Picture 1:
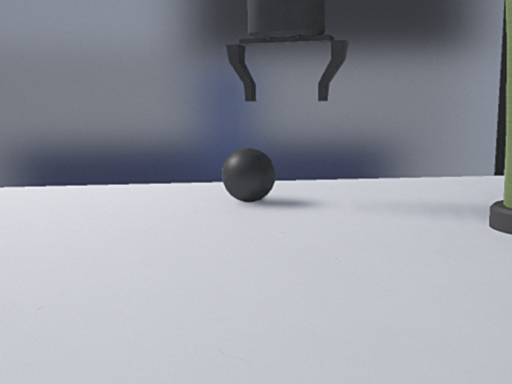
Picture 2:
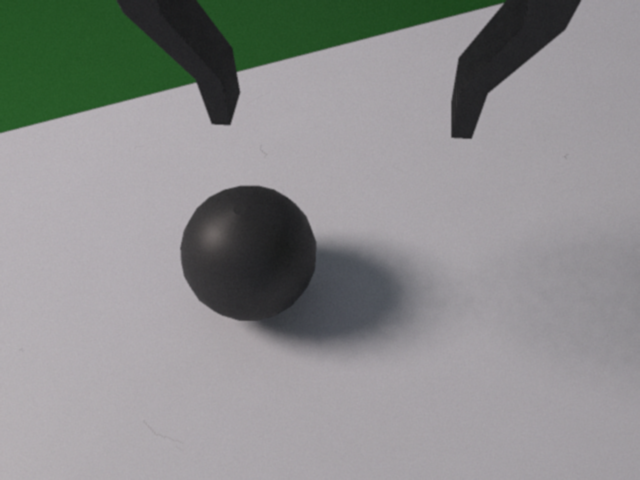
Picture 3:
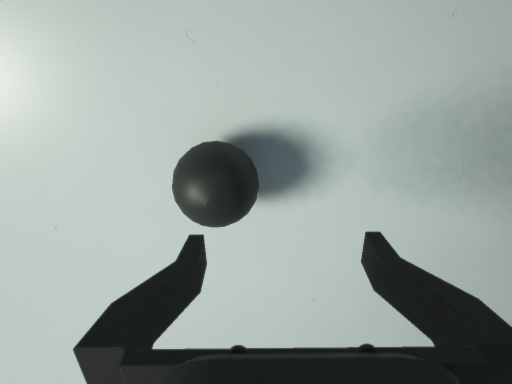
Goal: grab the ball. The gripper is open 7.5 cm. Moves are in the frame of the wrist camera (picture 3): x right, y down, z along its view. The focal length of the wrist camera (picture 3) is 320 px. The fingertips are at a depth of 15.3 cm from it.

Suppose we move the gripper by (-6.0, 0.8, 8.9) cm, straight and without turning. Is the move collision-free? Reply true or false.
true

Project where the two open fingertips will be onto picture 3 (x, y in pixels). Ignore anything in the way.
(145, 239) and (244, 238)

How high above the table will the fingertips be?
3.8 cm
